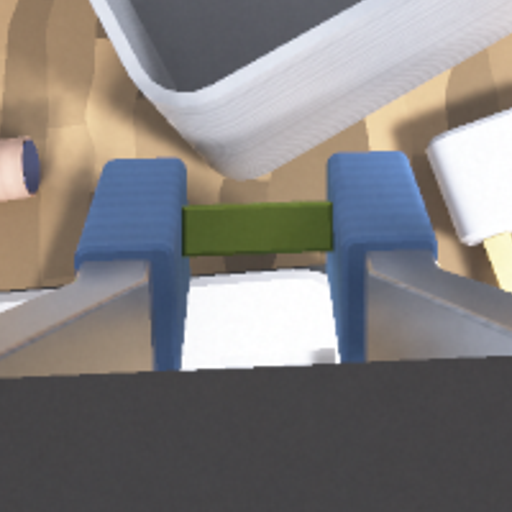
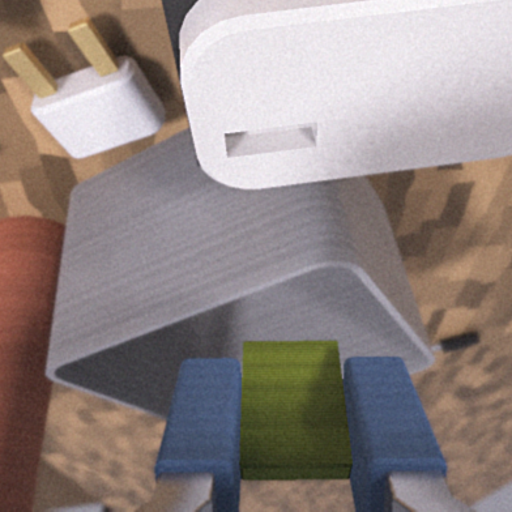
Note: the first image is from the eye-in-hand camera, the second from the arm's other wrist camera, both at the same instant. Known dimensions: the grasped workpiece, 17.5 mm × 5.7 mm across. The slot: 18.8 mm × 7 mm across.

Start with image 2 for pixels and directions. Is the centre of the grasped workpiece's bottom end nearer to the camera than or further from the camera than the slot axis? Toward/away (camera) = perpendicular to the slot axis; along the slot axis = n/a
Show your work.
Leading end at (290, 347), slot at (271, 140)
Gap along the axis ≈ 36.0 mm
Pushed straight in, it lands at (266, 200)
Its miss has a component of 58.3 px further from the camera
Scale that way ≈ 3.05 px/mm
Offset = 58.3 / 3.05 = 19.1 mm
Answer: further

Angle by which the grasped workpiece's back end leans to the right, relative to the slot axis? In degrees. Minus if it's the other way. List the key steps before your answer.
Leading end at (290, 347)
20 mm back along its center line: (294, 457)
If it were straight, that would be at (308, 462)
The difference has a component of 12.1 px to the left
At about 6.14 px/mm, that's 12.1 / 6.14 = 2.0 mm
Its back end leans asin(2.0 / 20) = 6° that way, so its leading end points to the right
Answer: -6

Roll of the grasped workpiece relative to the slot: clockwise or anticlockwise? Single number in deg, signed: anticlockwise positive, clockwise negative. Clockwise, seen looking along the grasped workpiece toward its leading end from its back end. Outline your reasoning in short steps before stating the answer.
Across its leading end, its midline runs from (246, 348) to (334, 347)
Matched to the slot, that would run from (246, 349) to (334, 346)
So it's rolled about 2° clockwise
Answer: -2

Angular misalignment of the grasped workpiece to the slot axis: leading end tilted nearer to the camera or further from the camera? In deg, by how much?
further, 10°

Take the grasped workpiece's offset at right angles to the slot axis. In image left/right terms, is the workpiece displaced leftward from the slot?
Yes

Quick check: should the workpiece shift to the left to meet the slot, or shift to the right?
It should shift to the right.

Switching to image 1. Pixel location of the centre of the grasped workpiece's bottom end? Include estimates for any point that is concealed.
(257, 223)

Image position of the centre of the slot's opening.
(278, 373)

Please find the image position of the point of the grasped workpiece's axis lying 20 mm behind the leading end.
(258, 228)

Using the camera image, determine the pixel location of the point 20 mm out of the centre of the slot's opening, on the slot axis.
(264, 374)

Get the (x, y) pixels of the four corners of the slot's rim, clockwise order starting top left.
(219, 355), (334, 346), (337, 392), (221, 401)

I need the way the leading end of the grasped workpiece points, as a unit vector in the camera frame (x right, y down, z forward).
[-0.07, 0.18, 0.98]

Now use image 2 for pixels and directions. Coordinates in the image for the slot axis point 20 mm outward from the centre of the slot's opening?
(285, 218)

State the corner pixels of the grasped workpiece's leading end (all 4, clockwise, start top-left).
(245, 341), (335, 340), (333, 354), (246, 355)

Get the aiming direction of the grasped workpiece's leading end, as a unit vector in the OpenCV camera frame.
[0.00, -0.67, 0.74]

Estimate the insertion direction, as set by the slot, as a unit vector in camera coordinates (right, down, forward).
[-0.12, -0.77, 0.63]

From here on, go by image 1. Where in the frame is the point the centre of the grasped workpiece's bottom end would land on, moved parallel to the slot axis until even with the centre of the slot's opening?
(283, 251)

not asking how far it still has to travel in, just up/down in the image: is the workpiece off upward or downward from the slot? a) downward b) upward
b

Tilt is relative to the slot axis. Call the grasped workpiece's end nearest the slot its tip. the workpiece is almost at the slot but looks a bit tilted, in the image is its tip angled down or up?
its tip is angled up.
